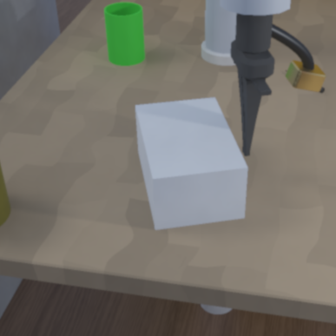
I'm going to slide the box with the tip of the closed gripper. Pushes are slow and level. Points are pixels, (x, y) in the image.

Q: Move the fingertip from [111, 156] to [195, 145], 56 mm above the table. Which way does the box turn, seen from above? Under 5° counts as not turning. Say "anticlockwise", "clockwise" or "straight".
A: straight
